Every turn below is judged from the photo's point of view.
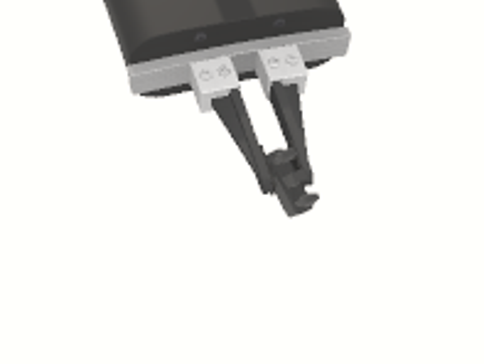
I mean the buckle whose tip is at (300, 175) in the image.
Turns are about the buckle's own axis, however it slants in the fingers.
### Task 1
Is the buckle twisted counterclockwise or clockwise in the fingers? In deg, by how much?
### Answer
counterclockwise, 13 deg
